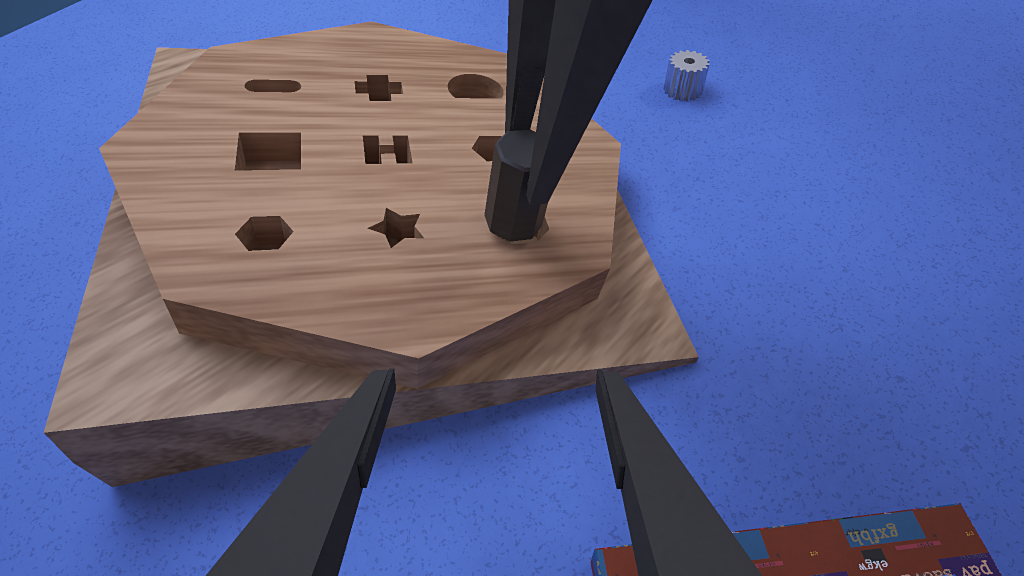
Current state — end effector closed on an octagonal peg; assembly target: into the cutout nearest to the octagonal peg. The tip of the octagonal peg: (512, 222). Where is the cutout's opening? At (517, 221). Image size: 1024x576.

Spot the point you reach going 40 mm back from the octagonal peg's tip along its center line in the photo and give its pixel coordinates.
(527, 148)
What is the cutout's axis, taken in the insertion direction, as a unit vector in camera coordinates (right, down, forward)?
[-0.16, 0.64, 0.75]
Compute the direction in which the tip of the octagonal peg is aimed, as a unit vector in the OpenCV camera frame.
[-0.15, 0.61, 0.78]
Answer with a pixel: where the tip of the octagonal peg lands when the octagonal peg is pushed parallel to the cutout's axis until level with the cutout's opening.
(512, 226)
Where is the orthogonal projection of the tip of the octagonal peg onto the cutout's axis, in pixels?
(518, 217)
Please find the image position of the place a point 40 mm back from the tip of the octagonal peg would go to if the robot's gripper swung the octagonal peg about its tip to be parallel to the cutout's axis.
(528, 146)
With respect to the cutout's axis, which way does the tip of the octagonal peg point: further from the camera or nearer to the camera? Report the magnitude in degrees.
Further, 2°
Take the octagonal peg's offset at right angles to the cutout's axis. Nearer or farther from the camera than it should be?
nearer
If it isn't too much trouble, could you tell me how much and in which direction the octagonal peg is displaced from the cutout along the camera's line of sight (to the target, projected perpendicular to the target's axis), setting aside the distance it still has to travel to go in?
3.6 mm toward the camera
